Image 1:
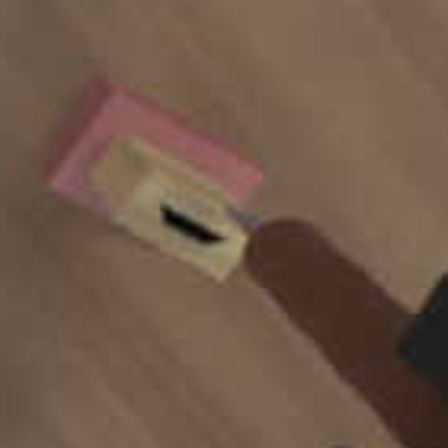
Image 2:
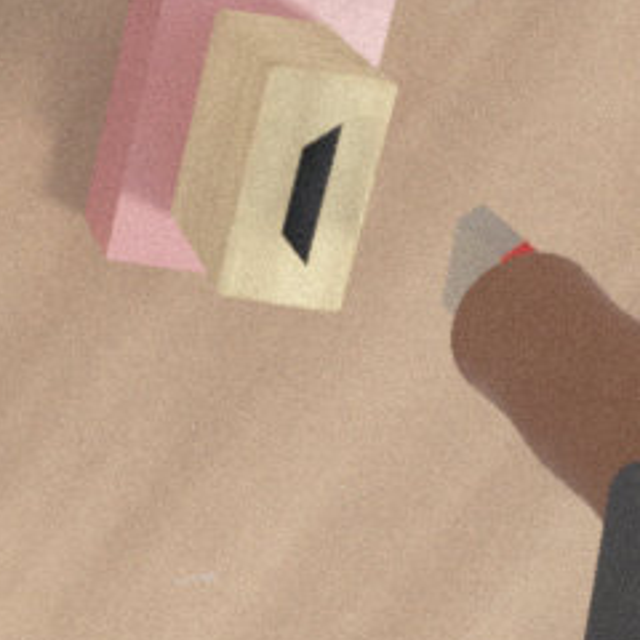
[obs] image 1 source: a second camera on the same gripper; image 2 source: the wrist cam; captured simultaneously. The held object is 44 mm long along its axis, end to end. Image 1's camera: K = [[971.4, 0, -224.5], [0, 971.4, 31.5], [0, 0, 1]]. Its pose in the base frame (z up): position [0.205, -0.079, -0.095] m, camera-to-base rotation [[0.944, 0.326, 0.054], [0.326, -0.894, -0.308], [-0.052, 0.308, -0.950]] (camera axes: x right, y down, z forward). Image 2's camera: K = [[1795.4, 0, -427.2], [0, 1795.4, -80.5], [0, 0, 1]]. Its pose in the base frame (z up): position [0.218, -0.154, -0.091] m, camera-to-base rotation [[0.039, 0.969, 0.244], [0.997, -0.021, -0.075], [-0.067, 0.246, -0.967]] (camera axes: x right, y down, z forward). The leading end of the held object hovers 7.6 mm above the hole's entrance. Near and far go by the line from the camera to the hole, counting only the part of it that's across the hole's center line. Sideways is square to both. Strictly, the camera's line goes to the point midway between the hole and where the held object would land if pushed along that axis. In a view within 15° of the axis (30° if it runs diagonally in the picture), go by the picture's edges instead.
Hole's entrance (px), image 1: [189, 228]
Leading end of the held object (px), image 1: [250, 219]
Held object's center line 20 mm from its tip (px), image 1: [356, 325]
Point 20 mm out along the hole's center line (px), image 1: [263, 333]
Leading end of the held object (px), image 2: [459, 261]
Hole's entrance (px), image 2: [308, 193]
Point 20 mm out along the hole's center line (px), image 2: [438, 348]
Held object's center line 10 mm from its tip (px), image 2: [548, 348]
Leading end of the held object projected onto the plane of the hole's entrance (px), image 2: [408, 208]
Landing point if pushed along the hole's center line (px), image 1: [222, 186]

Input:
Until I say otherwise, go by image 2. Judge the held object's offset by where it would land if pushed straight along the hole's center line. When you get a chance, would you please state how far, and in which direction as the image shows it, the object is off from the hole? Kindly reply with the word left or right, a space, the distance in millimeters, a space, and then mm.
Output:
right 6.1 mm

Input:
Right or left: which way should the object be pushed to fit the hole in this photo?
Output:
It should be pushed to the left.

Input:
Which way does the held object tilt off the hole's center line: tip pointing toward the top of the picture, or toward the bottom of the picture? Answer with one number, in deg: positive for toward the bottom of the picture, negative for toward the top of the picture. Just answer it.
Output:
-1

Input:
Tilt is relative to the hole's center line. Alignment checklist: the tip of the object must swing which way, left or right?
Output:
right

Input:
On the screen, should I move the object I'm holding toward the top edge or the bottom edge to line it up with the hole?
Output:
top

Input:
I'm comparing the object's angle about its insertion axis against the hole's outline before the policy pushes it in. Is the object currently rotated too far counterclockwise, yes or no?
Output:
Yes.
